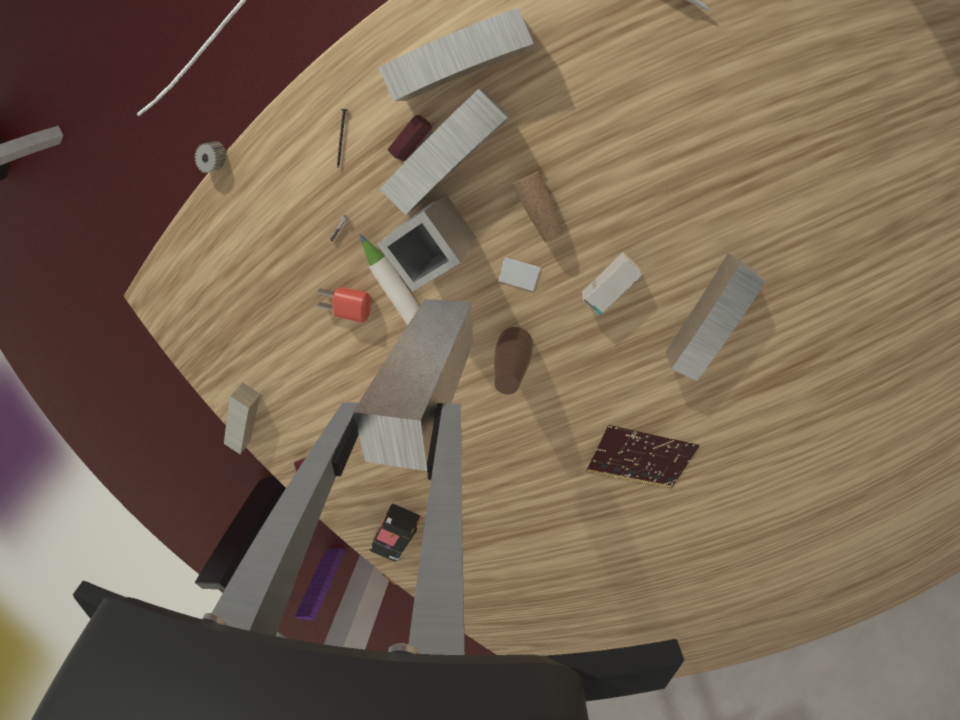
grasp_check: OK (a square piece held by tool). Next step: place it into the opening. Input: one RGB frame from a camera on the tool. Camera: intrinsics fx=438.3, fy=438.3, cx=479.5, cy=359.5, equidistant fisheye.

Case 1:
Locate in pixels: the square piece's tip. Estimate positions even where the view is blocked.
[449, 321]
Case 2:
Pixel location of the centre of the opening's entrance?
[417, 253]
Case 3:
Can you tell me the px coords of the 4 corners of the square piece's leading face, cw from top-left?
[424, 299], [471, 301], [472, 343], [428, 340]
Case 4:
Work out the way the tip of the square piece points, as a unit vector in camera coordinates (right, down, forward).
[0.17, -0.54, 0.83]
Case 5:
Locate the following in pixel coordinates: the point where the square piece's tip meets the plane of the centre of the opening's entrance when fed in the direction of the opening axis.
[466, 287]
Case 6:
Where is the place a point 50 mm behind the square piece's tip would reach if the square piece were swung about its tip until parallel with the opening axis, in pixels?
[421, 377]
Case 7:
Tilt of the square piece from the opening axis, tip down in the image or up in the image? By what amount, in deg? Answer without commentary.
0°
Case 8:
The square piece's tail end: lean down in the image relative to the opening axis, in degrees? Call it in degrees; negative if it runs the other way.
0
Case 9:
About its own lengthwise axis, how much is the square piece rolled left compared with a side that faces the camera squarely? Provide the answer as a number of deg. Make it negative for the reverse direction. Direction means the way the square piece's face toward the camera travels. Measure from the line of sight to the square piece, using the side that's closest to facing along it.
26
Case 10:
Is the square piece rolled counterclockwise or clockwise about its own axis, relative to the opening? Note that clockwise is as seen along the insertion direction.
Clockwise
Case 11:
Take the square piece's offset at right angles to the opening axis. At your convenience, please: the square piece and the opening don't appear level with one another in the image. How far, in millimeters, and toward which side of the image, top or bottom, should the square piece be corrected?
Toward the top, 20 mm
